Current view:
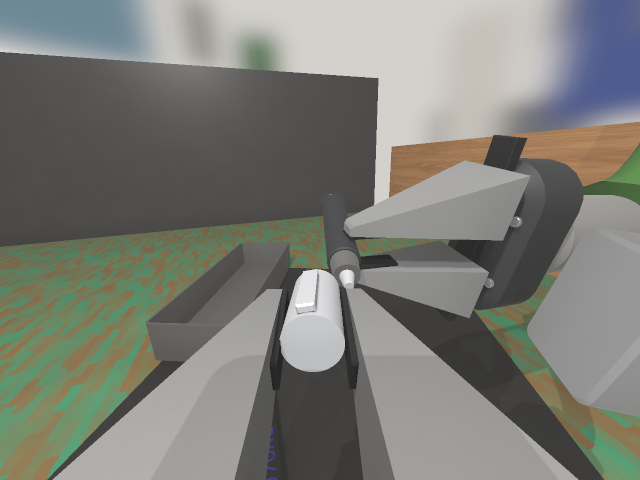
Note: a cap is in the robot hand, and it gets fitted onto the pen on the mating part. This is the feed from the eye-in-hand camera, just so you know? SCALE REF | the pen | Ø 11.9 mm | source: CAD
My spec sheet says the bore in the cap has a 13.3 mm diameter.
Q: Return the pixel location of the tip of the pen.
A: (348, 286)
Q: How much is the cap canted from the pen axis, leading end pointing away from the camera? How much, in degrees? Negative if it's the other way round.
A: 13
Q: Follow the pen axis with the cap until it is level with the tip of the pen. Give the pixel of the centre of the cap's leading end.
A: (316, 286)
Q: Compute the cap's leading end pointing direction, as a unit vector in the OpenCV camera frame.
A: [0.03, -0.25, 0.97]
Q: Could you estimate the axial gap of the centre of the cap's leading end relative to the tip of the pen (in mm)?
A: 2 mm
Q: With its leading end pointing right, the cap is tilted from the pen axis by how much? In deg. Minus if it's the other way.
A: 1
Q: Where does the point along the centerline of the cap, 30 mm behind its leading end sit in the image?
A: (312, 344)
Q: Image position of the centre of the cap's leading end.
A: (316, 290)
